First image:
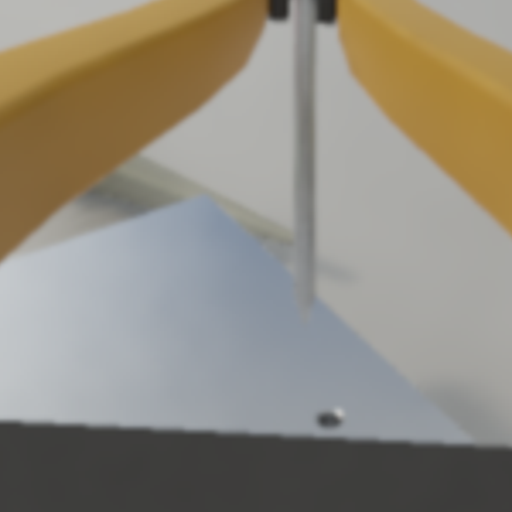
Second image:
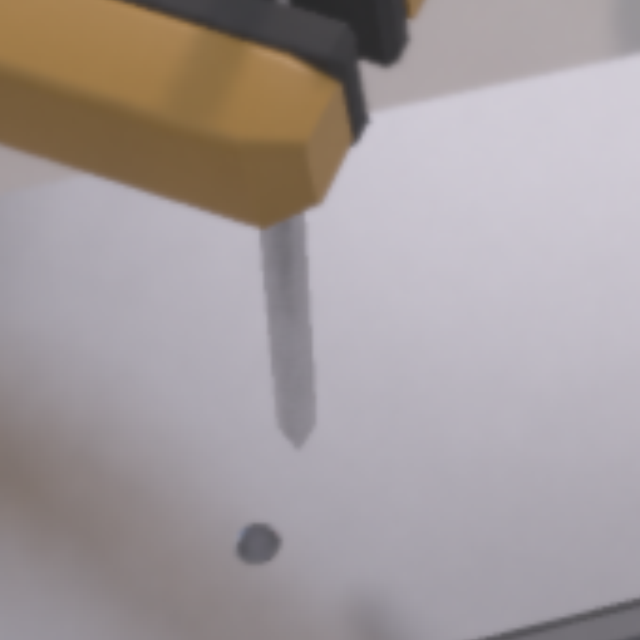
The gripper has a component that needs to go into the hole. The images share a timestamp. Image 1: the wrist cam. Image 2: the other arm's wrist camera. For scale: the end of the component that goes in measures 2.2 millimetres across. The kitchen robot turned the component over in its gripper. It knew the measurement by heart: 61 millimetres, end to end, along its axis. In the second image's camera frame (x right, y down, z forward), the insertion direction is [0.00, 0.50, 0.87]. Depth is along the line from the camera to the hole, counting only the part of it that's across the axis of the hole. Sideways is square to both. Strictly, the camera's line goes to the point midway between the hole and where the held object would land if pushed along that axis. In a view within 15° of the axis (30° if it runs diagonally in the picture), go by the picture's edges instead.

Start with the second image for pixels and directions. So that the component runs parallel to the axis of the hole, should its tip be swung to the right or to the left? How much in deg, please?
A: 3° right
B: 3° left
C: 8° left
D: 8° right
D

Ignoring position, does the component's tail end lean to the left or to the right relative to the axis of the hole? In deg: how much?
8° right

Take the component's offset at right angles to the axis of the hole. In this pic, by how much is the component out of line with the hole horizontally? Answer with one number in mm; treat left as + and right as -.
-4.4 mm

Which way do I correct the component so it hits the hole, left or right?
left

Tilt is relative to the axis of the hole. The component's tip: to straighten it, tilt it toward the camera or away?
Toward, by 7°.
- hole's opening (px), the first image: (329, 418)
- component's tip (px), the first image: (304, 325)
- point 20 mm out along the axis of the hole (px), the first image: (330, 250)
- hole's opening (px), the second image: (257, 543)
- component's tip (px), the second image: (298, 447)
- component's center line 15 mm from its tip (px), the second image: (288, 309)
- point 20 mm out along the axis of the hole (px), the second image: (171, 357)
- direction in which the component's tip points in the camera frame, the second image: [-0.17, 0.44, 0.88]
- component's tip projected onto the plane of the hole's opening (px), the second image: (327, 523)
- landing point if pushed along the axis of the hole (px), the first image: (305, 395)

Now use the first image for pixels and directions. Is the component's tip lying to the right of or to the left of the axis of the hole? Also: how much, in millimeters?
2.6 mm left

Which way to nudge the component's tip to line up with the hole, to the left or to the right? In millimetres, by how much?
2.6 mm right
